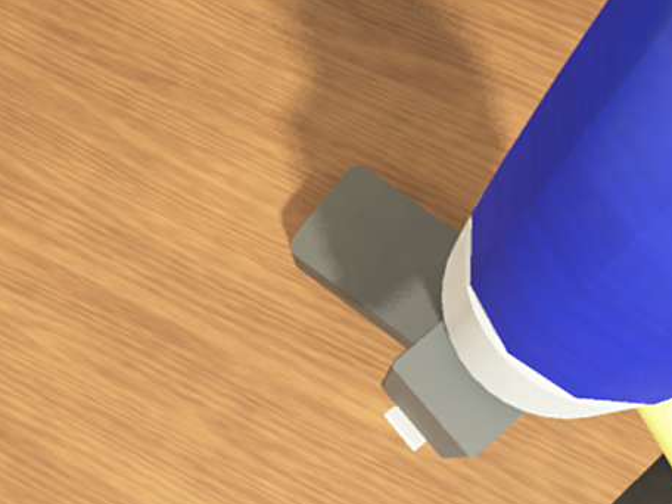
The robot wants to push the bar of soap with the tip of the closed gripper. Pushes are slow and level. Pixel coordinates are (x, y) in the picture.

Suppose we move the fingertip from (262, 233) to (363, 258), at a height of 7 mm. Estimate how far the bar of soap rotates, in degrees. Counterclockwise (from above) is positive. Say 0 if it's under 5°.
0
